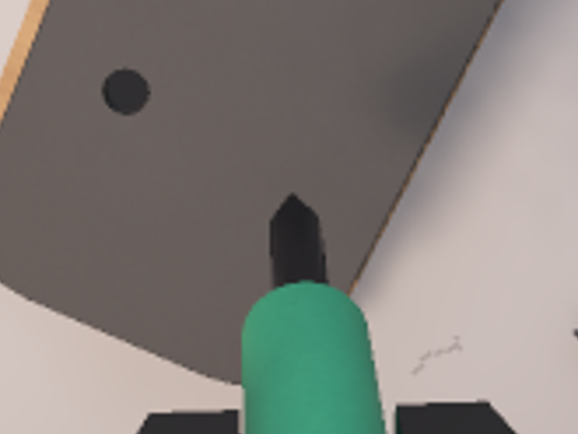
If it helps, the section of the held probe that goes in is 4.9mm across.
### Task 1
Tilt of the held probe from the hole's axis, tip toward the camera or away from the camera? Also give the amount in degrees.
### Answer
2 degrees toward
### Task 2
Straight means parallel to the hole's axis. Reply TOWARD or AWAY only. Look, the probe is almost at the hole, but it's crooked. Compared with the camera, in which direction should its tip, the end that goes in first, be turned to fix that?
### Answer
AWAY
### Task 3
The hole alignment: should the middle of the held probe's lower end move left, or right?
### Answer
left
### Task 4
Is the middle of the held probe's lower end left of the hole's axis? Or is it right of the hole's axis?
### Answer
right
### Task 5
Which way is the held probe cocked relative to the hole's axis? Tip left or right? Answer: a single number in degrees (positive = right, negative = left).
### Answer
-5
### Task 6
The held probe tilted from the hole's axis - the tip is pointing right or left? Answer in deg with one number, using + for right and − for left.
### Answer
-5
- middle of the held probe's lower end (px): (292, 196)
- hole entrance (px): (126, 92)
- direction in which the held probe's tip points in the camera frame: [0.04, -0.38, 0.92]
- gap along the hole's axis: 22.5 mm
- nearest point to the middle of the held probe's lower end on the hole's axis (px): (93, 155)
